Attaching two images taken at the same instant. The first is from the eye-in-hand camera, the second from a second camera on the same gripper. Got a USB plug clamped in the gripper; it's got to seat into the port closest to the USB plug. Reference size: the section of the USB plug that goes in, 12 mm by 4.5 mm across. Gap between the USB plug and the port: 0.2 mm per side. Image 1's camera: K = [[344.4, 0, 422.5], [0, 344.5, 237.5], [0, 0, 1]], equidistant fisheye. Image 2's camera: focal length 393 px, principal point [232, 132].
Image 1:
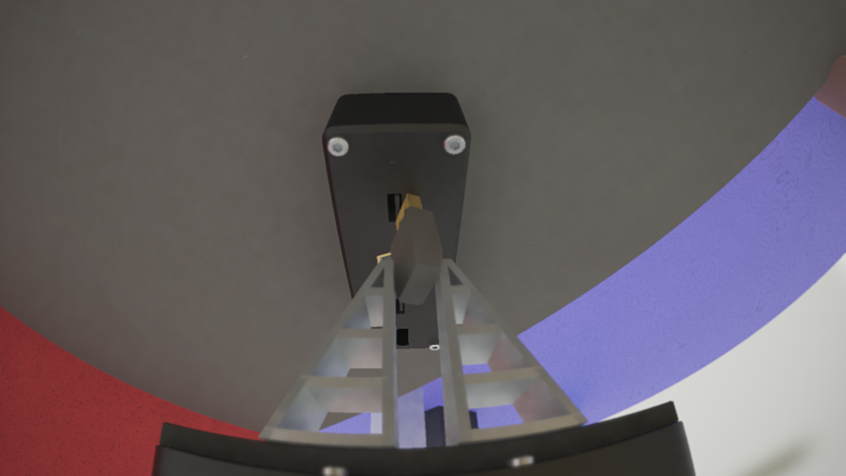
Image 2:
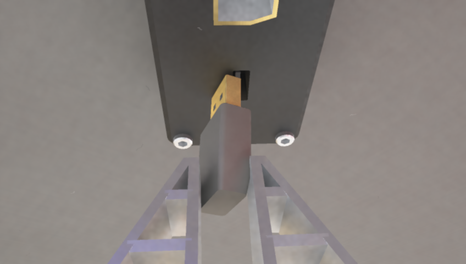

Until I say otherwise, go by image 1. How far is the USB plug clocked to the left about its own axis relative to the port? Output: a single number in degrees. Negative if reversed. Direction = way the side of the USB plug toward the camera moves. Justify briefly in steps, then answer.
Across its tip, its midline runs from [401, 207] to [413, 210]
Matched to the port, that would run from [400, 209] to [414, 208]
So it's rolled about 21° to the right
So: -21

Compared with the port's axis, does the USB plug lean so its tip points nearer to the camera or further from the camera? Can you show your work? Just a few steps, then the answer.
If it were straight, the USB plug would be seen about 39° from end-on
It's seen about 35° from end-on
Its rear end leans 39 - 35 = 4° nearer to the camera, so its tip points further from the camera
So: Further

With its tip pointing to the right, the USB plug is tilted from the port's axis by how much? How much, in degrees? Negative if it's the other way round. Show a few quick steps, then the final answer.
Tip at [407, 209]
30 mm back along its center line: [417, 270]
If it were straight, that would be at [409, 277]
The difference has a component of 7.5 px to the right
At about 3.62 px/mm, that's 7.5 / 3.62 = 2.1 mm
Its rear end leans asin(2.1 / 30) = 4° that way, so its tip points to the left
So: -4

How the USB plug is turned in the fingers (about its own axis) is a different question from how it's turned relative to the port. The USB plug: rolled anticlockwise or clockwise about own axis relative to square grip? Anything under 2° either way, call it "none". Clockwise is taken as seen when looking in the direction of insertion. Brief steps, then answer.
Across its tip, its midline runs from [401, 207] to [413, 210]
Square in the fingers, that would run from [400, 209] to [414, 208]
So it's rolled about 21° clockwise
So: Clockwise
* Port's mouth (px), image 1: [394, 208]
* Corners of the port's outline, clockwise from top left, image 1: [386, 193], [401, 193], [402, 221], [388, 221]
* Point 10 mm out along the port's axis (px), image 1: [394, 227]
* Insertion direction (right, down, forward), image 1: [-0.05, -0.69, 0.72]
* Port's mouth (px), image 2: [240, 86]
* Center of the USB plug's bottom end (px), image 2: [225, 88]
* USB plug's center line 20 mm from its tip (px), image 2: [223, 147]
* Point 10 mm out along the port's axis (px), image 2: [242, 112]
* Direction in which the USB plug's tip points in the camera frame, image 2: [0.02, -0.84, 0.55]
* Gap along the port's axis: 0.8 mm
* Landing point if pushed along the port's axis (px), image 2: [225, 86]
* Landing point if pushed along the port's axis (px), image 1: [407, 207]
